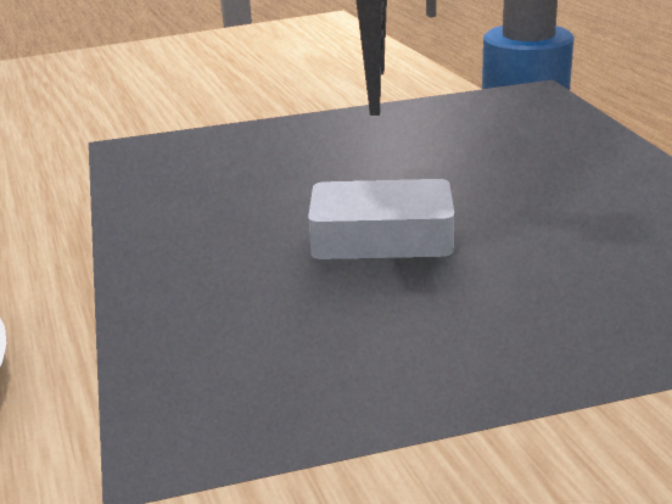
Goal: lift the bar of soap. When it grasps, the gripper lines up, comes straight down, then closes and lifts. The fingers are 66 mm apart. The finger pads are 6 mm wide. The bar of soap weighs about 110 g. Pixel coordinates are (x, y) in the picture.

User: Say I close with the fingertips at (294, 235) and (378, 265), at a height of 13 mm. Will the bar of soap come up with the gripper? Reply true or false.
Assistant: false
